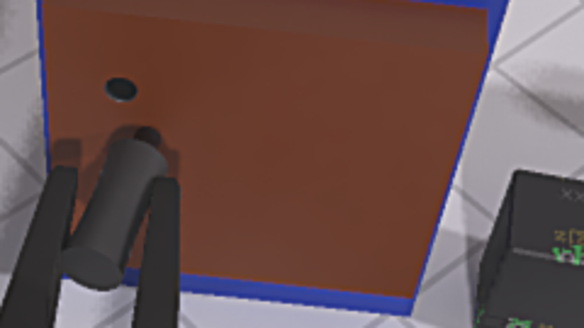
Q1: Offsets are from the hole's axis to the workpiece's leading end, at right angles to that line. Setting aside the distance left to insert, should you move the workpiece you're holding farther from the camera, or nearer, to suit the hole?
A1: Nearer
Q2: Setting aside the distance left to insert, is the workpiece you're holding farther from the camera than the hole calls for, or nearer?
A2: Farther
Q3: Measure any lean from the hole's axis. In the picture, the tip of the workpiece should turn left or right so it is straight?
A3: left
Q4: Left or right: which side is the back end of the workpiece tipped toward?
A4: Left
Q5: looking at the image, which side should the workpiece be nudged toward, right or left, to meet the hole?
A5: left
